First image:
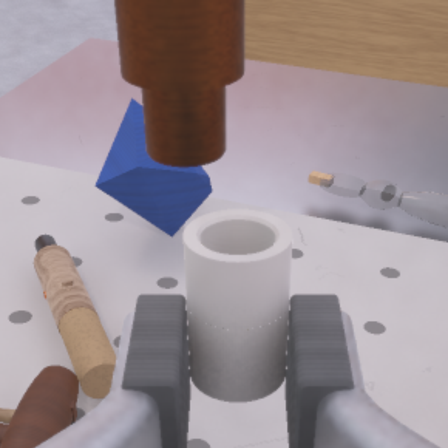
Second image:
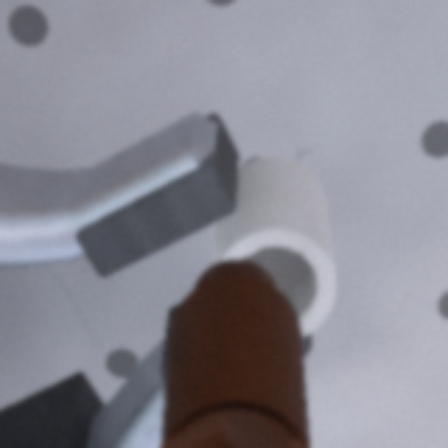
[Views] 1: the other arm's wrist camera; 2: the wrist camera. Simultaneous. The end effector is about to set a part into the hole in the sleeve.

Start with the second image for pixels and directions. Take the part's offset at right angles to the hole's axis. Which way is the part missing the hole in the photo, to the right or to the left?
It's missing it to the left.

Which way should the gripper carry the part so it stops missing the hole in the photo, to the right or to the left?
It should carry it to the right.

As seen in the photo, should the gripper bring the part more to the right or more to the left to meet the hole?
It should bring it more to the right.

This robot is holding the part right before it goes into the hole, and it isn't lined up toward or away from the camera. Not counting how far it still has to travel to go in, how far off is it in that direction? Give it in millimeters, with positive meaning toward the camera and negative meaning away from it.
+5 mm

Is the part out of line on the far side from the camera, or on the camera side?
On the camera side, 5 mm.

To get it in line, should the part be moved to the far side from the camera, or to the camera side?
To the far side from the camera, 5 mm.
